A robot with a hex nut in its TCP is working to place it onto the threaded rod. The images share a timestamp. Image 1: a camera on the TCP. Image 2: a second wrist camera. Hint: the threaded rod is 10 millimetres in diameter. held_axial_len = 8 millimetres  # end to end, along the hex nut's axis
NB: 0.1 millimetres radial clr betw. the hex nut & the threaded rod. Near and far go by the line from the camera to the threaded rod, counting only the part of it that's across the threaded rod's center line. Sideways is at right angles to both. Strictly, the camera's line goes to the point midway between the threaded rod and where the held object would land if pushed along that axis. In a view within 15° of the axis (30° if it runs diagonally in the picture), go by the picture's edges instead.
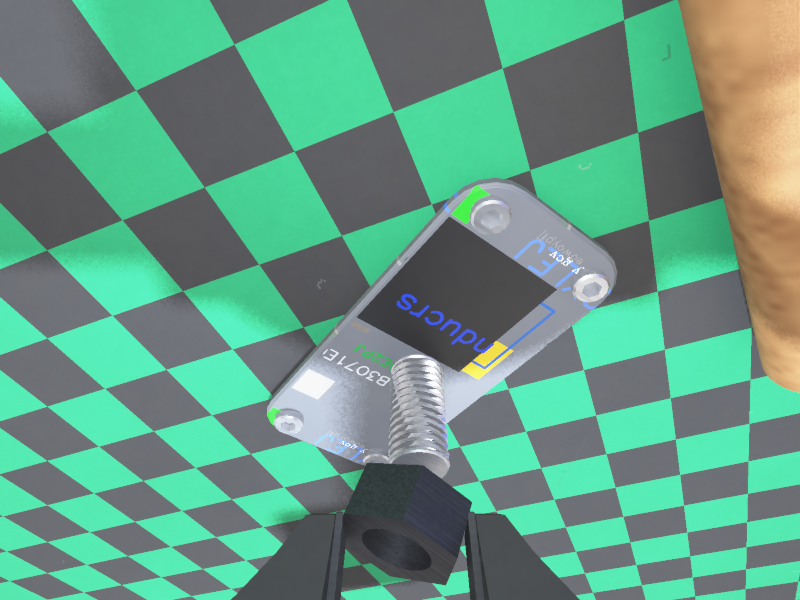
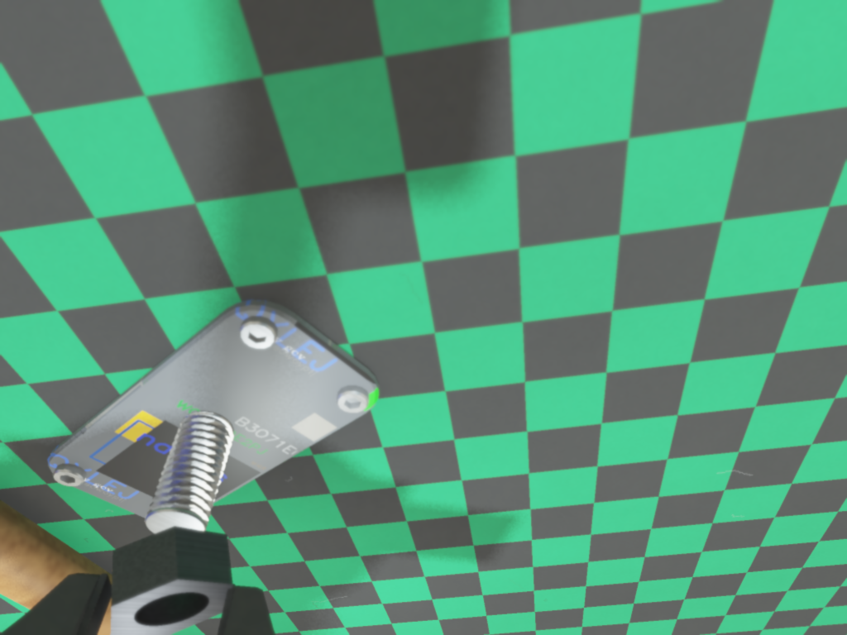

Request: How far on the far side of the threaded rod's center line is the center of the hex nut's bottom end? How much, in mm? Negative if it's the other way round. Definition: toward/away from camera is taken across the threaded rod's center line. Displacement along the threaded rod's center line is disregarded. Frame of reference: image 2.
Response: 0.1
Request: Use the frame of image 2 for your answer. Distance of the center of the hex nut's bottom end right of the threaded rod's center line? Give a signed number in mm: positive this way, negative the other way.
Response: 0.7
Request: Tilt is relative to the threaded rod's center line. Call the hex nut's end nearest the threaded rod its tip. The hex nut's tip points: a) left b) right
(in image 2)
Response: a
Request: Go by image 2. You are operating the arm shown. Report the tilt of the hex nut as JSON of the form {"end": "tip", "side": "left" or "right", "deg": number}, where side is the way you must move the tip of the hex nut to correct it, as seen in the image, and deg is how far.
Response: {"end": "tip", "side": "right", "deg": 18}
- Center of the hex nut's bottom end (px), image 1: (415, 496)
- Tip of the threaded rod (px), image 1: (418, 469)
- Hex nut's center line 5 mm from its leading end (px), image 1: (404, 527)
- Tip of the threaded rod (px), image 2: (175, 526)
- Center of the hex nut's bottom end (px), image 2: (170, 555)
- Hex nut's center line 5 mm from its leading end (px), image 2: (171, 586)
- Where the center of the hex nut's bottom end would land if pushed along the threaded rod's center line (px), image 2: (179, 527)
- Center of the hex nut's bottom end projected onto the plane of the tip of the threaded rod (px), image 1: (414, 468)
